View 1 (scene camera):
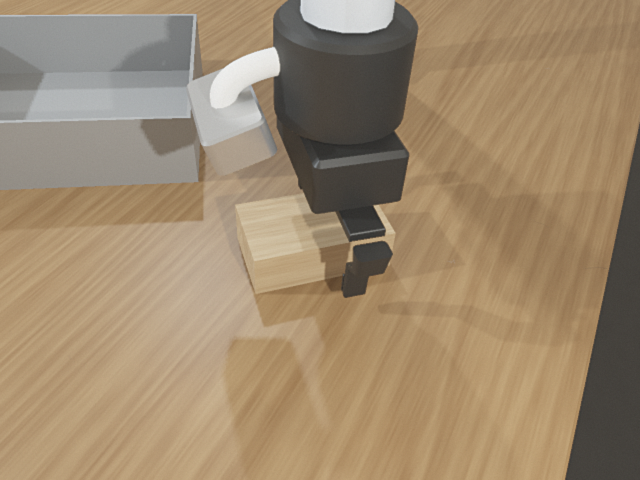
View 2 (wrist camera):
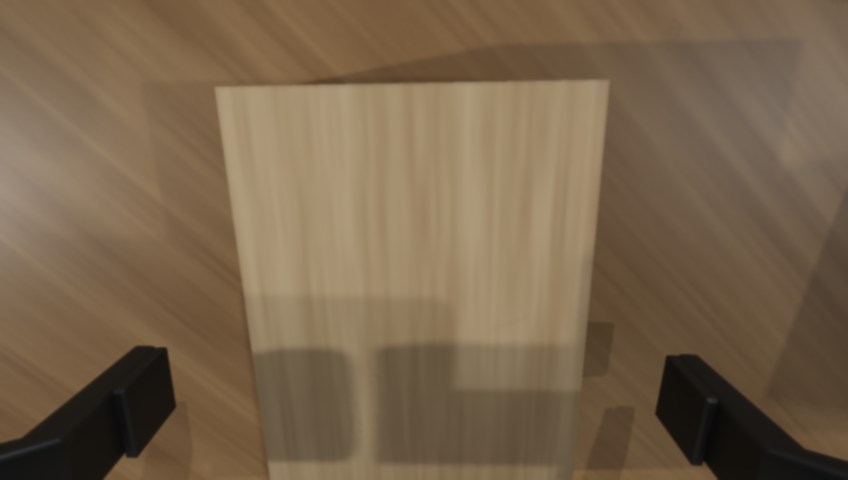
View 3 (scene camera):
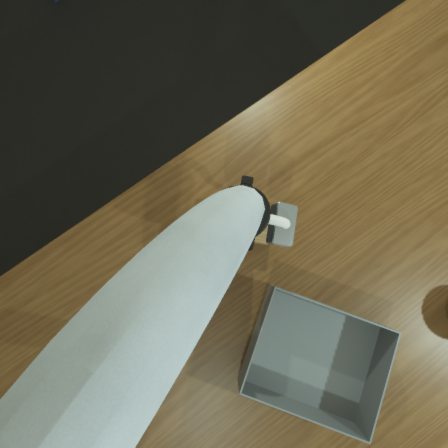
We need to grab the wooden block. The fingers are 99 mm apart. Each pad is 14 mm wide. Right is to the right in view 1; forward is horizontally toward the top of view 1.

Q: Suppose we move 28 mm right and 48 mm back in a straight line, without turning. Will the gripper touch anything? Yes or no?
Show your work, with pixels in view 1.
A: Path of the gripper's tip: (328, 233) to (374, 288)
Height above the table: 15 mm to 15 mm
After 22 mm, a finger hits the wooden block at (334, 204).
Answer: Yes
